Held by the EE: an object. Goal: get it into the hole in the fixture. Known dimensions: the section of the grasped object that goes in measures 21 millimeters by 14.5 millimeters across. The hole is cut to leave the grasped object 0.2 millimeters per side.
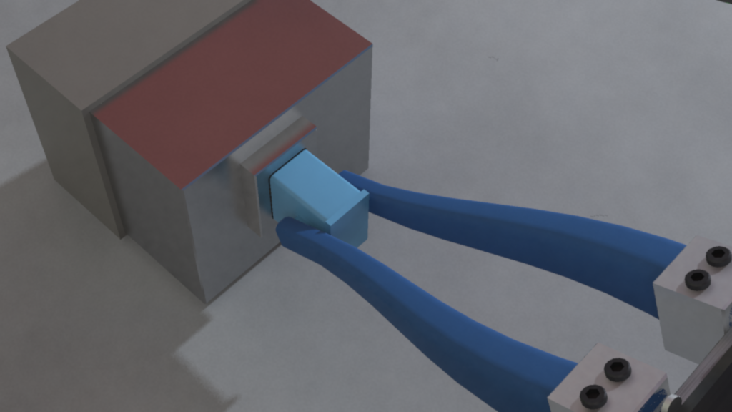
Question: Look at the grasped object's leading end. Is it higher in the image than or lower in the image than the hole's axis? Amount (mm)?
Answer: 0.0 mm
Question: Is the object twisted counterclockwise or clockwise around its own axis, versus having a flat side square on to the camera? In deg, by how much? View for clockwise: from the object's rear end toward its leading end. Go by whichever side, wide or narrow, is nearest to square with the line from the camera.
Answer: Clockwise, 26°
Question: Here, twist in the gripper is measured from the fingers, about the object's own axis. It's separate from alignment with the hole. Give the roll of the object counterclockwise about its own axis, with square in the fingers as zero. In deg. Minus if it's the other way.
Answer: 0
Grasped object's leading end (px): [289, 184]
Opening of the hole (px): [289, 184]
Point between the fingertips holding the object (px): [310, 206]
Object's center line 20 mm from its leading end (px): [339, 224]
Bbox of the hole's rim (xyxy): [268, 146, 308, 220]
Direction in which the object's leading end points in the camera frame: [-0.73, -0.57, 0.39]
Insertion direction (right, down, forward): [-0.73, -0.57, 0.39]
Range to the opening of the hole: 30.5 cm
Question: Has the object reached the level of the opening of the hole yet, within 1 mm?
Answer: Yes
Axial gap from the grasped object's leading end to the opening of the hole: 0.2 mm
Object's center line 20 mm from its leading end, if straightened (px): [339, 224]
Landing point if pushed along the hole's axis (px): [289, 184]
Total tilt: 0°
